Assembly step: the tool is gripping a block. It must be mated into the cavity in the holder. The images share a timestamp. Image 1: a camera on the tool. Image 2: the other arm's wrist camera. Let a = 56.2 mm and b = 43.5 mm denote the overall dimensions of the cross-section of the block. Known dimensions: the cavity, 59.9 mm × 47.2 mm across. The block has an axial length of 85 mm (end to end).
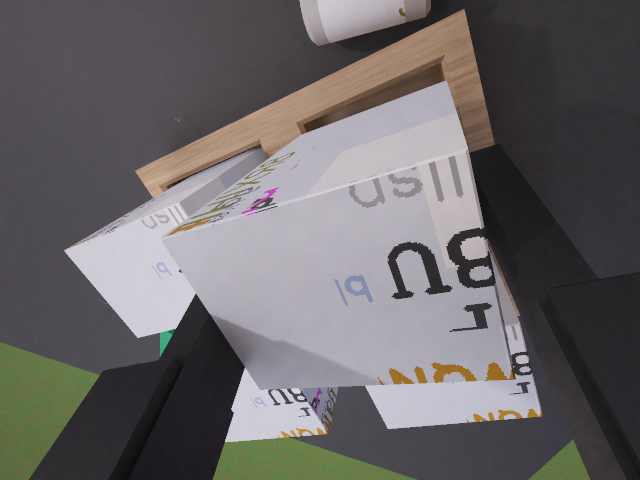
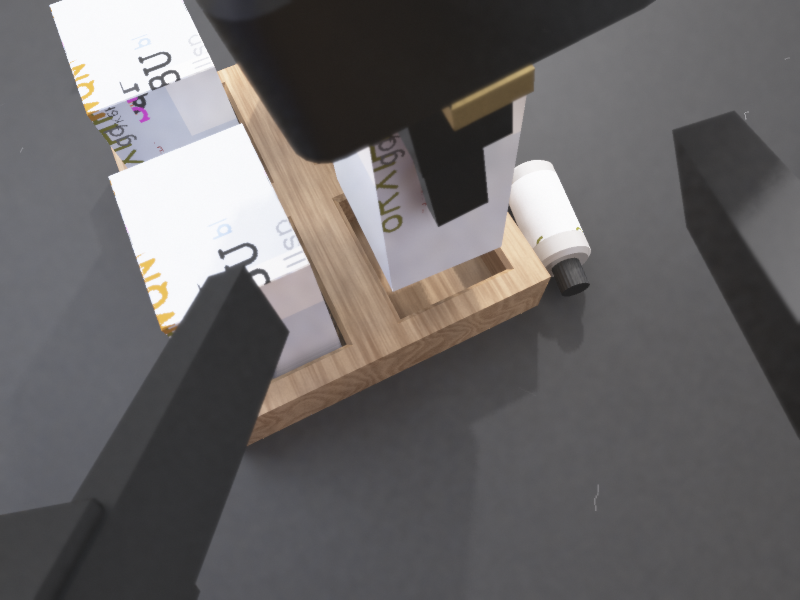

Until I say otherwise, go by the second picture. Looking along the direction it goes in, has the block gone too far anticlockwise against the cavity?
No

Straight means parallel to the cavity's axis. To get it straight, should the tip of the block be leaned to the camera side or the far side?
Lean it 3.5° to the far side.

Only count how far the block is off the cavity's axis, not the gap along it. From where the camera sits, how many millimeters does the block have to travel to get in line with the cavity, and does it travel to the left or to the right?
1 mm, to the right

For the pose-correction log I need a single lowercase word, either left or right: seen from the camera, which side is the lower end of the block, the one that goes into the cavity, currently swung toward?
right

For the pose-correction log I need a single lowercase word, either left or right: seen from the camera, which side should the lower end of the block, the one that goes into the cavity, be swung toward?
left
